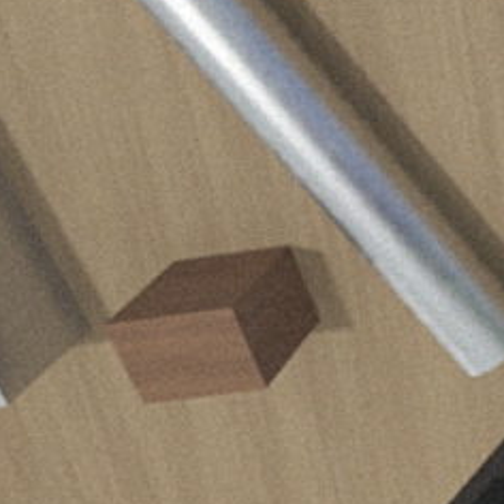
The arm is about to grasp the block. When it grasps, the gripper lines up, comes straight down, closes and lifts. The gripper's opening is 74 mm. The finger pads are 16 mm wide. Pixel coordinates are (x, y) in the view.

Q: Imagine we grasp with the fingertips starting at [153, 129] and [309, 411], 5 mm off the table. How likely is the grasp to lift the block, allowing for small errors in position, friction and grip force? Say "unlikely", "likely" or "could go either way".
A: likely
